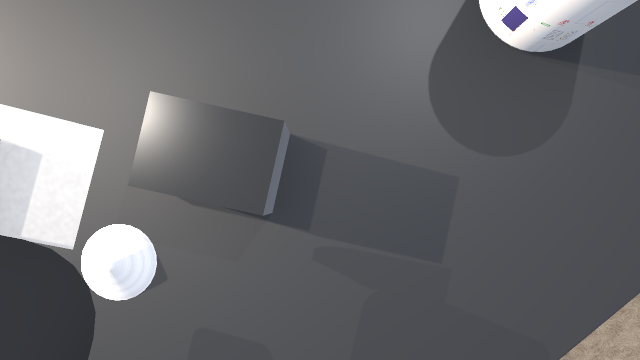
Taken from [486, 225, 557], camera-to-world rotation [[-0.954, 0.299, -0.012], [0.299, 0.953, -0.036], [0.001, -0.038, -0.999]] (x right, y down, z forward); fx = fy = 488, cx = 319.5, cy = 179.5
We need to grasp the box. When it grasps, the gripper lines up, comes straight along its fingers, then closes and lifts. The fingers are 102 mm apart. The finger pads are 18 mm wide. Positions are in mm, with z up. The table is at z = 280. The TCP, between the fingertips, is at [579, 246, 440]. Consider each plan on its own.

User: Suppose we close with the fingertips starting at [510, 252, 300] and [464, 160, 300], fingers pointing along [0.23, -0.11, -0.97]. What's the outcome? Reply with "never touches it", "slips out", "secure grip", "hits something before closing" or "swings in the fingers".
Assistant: never touches it

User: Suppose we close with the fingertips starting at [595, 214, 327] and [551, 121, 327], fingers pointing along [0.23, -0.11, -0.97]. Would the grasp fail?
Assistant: Yes

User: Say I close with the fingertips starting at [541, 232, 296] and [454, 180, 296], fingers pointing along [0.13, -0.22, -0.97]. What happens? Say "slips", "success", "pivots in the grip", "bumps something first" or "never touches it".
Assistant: slips

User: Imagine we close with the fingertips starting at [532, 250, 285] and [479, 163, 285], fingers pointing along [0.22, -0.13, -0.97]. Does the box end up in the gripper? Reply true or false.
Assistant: true

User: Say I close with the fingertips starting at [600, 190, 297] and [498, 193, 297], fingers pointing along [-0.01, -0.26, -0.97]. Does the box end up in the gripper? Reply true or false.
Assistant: false

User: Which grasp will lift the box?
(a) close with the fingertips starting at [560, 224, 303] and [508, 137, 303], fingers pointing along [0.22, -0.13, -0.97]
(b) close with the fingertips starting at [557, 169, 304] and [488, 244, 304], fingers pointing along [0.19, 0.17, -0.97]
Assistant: (a)

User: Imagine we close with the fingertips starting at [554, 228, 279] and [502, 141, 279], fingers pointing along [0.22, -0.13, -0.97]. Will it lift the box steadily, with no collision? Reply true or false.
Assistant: false
